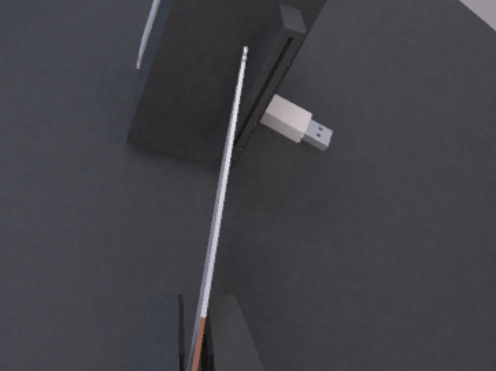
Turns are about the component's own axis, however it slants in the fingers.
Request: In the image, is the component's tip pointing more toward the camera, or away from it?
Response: Away
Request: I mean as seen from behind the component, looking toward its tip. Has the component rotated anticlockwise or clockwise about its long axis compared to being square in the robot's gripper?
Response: Clockwise
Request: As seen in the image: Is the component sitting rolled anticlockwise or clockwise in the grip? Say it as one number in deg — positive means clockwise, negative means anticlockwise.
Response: 1.8
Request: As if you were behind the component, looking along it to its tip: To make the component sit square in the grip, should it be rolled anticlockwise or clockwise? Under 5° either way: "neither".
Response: neither
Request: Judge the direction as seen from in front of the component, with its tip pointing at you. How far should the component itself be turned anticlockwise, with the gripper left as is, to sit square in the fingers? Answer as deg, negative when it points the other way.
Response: -1.8
